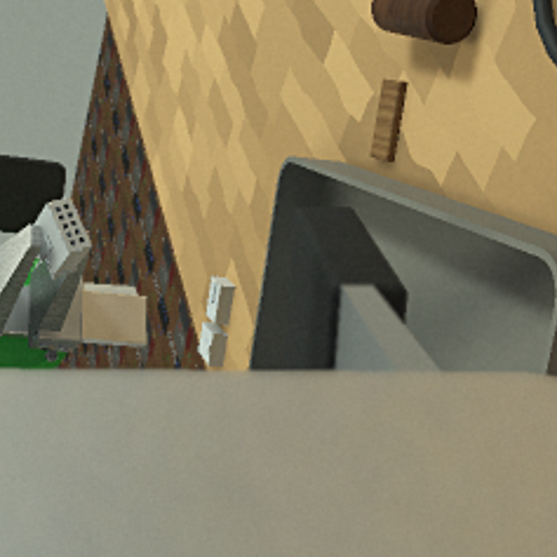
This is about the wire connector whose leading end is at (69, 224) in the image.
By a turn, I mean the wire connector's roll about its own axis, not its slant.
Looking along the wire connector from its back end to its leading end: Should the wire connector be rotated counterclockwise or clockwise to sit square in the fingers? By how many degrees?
25 degrees counterclockwise
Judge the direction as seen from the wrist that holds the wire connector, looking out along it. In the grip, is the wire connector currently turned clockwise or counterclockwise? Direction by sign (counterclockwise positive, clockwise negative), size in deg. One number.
-25
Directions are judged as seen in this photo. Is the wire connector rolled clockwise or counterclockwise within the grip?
counterclockwise
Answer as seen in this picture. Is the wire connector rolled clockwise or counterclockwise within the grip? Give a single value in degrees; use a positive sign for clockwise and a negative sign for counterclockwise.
-25
